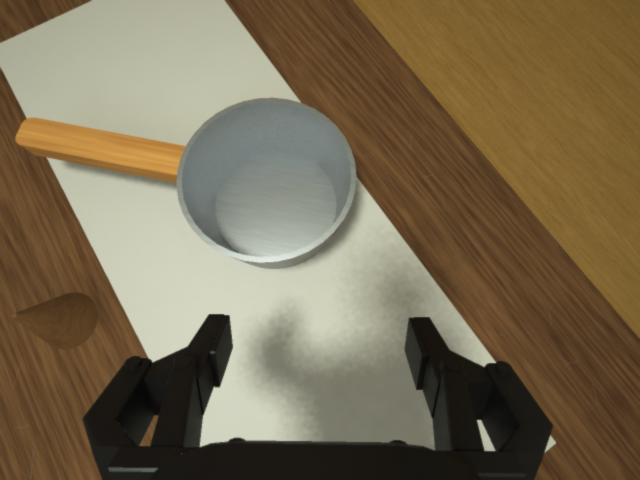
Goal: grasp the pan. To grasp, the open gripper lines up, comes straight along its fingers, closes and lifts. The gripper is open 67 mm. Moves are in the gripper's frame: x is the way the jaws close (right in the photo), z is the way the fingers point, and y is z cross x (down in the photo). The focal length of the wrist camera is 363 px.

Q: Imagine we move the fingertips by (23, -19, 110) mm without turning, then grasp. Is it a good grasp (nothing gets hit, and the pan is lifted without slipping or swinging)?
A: No
